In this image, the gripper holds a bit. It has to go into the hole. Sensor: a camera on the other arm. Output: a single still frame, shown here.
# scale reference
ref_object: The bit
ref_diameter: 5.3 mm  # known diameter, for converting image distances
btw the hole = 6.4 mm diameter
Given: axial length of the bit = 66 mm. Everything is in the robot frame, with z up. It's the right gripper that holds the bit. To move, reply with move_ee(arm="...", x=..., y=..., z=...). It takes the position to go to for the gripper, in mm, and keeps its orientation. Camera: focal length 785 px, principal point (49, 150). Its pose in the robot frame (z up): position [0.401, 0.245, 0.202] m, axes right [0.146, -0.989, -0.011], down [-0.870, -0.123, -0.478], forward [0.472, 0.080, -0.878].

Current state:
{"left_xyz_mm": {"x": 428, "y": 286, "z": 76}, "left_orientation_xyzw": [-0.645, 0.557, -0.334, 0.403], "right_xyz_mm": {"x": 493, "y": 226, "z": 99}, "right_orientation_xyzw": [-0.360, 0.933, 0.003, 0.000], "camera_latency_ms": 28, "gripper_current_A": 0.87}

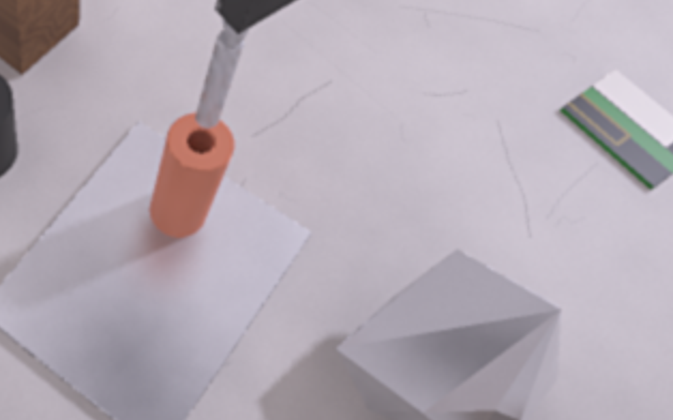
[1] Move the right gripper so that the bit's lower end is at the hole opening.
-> move_ee(arm="right", x=493, y=226, z=89)
